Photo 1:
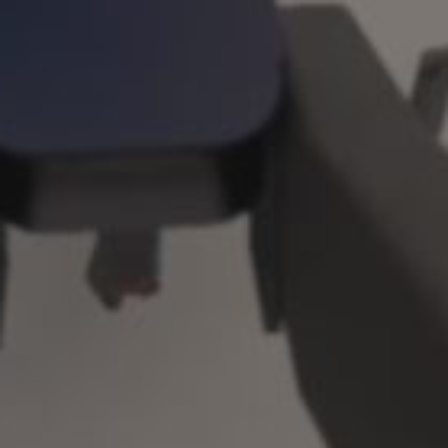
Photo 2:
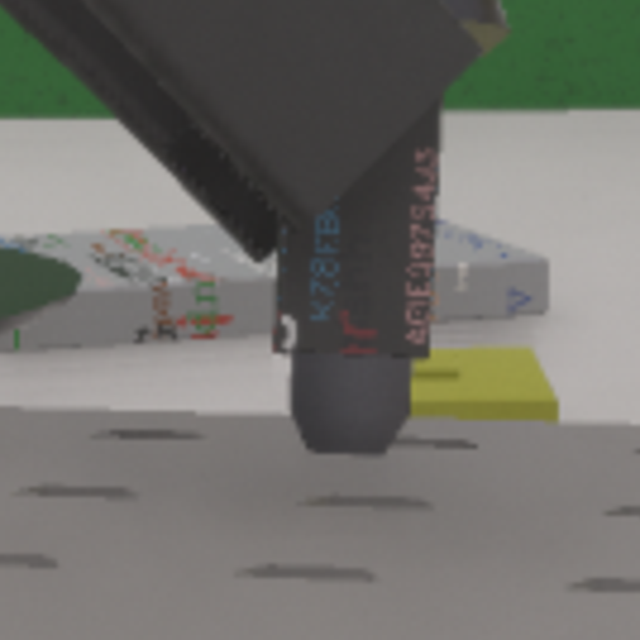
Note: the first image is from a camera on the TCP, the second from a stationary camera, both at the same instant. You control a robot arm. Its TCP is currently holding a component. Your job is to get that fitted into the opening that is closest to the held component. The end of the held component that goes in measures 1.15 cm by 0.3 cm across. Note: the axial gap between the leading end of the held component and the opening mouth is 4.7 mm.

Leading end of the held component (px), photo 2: (344, 454)
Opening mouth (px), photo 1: (117, 245)
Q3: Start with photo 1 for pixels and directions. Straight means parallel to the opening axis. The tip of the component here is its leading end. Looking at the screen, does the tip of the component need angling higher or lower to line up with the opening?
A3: Higher
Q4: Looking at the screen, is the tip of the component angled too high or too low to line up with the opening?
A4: Too low
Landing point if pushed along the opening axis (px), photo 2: (344, 503)
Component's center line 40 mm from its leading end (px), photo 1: (122, 71)
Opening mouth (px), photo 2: (368, 501)
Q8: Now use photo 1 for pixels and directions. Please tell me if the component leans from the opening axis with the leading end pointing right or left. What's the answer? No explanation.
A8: Right
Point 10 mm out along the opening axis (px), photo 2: (369, 397)
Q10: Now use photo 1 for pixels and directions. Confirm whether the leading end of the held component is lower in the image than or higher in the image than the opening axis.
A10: Lower
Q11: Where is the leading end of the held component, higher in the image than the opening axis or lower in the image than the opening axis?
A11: Lower
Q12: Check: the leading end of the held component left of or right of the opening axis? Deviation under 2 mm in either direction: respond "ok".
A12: ok
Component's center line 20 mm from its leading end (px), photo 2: (356, 239)
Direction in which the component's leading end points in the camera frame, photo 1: [-0.06, 0.47, 0.88]
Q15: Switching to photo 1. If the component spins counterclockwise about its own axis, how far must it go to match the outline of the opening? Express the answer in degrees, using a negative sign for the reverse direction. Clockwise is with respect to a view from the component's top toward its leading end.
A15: -20
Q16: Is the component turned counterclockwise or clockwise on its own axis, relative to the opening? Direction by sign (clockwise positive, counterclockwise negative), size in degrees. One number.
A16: -20
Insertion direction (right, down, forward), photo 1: [-0.30, 0.38, 0.87]
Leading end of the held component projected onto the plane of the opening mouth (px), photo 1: (118, 268)
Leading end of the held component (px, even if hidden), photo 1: (129, 255)
